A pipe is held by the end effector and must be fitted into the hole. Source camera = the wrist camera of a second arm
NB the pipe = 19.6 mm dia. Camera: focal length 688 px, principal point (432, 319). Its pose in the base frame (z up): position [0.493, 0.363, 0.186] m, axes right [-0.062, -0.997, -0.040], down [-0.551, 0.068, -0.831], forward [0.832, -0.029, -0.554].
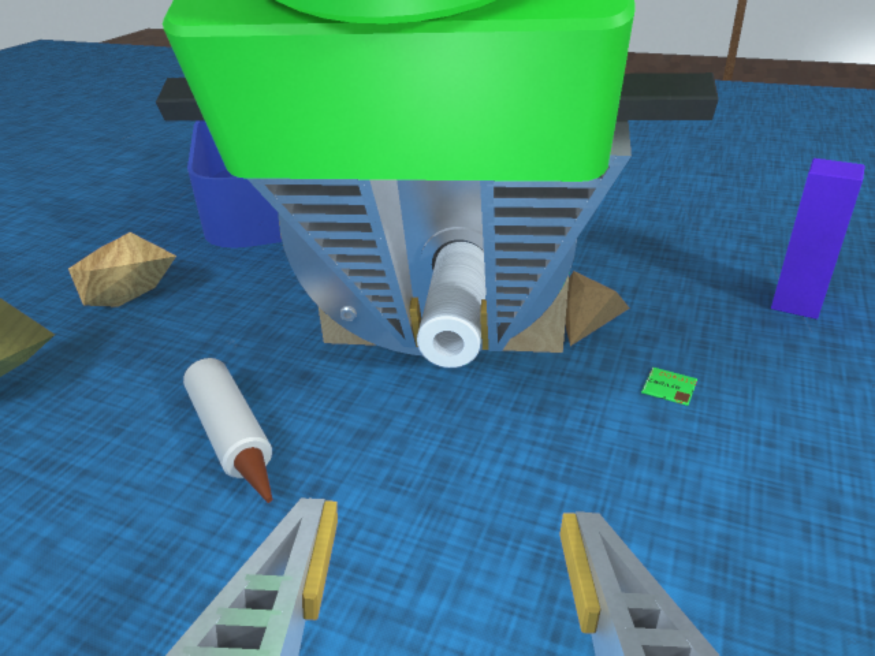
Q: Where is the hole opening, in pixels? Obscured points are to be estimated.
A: (460, 265)
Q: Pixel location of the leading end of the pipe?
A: (462, 265)
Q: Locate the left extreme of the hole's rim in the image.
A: (431, 260)
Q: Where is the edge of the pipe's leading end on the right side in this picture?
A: (488, 270)
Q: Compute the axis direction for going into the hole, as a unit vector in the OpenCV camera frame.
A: [0.12, -0.55, 0.82]
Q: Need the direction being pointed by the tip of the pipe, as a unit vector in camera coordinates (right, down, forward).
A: [0.12, -0.56, 0.82]
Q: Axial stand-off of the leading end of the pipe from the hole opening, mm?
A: 0 mm
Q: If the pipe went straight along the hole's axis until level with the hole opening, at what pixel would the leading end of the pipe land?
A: (462, 265)
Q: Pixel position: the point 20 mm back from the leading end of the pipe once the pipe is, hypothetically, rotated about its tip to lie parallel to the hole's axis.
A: (457, 294)
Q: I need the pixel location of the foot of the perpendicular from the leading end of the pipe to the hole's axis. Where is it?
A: (460, 265)
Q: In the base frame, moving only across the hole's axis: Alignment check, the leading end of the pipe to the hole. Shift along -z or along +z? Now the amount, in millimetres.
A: 0 mm
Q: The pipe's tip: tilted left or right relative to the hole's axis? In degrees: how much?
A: 0 degrees
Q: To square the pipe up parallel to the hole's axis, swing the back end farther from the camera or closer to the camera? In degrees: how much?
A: 0 degrees
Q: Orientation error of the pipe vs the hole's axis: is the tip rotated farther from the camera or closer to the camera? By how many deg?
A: 0 degrees
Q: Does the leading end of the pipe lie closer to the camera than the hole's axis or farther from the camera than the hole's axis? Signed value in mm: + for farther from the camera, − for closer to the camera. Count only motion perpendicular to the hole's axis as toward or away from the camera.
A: 0
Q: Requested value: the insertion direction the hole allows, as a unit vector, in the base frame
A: [0.98, -0.18, 0.00]
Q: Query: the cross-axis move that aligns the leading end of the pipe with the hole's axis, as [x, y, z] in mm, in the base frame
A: [0.1, 0.7, -0.1]
